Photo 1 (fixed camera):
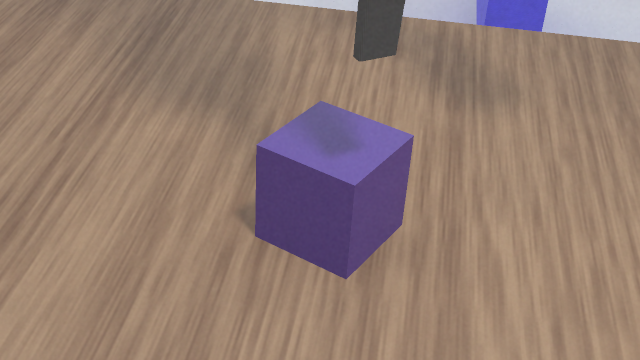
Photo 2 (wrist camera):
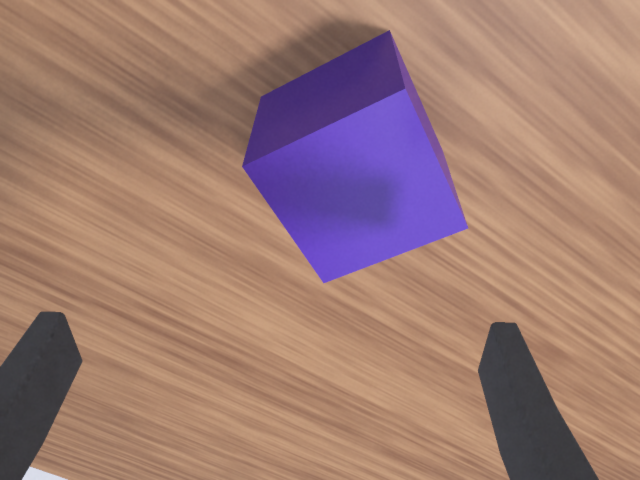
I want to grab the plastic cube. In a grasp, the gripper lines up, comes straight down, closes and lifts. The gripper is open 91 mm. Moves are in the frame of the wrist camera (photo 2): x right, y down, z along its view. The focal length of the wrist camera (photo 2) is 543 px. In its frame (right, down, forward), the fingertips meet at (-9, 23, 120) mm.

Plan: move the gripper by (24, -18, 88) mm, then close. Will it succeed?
No

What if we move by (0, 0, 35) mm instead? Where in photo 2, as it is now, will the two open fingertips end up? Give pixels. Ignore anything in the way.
(129, 316) and (446, 323)

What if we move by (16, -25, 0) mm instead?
(144, 224) and (555, 233)

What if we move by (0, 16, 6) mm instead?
(85, 403) and (476, 413)

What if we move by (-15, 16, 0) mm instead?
(6, 412) and (415, 422)
